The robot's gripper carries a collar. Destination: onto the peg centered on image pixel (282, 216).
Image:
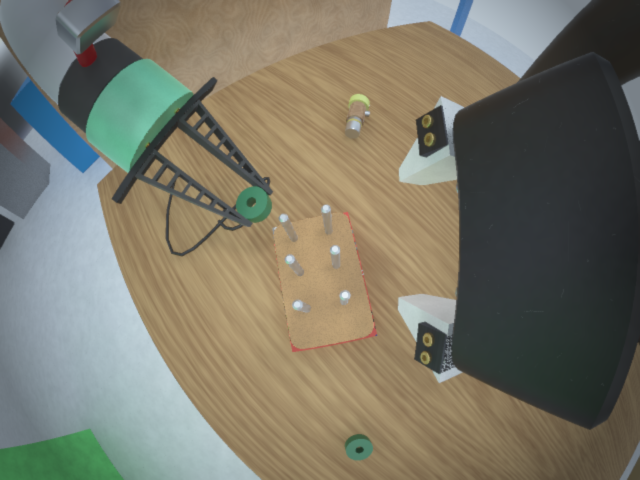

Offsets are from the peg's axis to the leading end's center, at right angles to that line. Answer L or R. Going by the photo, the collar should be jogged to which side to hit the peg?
R

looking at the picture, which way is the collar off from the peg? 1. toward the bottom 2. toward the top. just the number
2

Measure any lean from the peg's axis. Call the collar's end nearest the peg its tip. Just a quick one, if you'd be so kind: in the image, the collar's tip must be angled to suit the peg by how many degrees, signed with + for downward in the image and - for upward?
+7°

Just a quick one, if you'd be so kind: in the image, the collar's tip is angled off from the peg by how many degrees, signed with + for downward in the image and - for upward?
-7°
